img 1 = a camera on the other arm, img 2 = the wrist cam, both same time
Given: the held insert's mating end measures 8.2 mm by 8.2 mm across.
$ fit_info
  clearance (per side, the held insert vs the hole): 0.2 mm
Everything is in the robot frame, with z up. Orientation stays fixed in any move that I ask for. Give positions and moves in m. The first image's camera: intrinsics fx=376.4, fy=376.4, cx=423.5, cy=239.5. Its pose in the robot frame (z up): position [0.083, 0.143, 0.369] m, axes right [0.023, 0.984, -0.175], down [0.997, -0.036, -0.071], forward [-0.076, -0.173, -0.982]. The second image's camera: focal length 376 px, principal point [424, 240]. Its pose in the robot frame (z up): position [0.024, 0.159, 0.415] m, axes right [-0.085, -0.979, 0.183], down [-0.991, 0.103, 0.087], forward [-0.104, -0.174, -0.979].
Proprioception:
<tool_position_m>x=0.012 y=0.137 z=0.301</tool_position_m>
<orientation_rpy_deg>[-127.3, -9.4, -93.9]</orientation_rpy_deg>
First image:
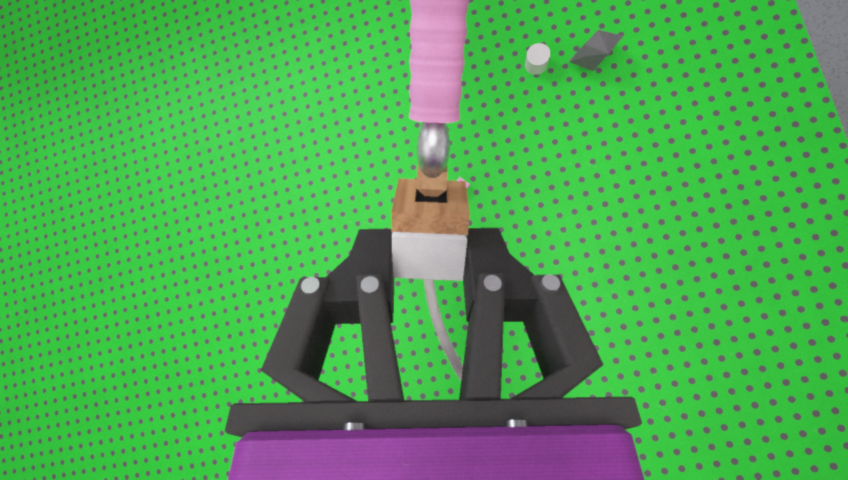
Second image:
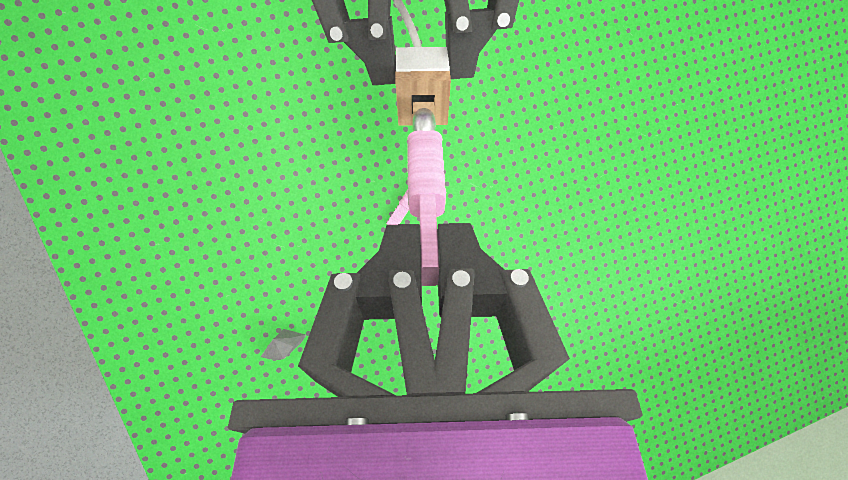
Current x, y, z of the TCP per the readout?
x=0.012 y=0.137 z=0.301
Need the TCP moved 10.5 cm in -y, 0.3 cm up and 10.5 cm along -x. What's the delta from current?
x=-0.105 y=-0.105 z=0.003
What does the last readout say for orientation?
[-127.3, -9.4, -93.9]
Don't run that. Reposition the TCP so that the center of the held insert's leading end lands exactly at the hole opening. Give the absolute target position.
x=0.012 y=0.137 z=0.301
